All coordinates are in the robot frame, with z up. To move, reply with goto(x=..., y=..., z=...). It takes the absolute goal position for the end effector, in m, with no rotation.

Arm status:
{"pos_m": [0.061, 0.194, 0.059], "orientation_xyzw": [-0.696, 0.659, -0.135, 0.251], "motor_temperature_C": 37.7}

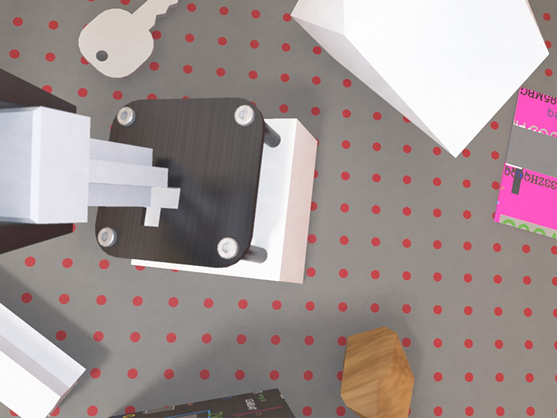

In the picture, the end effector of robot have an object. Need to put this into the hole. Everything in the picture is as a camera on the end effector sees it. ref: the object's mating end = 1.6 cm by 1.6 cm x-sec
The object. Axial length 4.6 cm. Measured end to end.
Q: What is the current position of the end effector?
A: [0.061, 0.194, 0.059]
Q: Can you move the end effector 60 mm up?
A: goto(x=0.061, y=0.194, z=0.119)
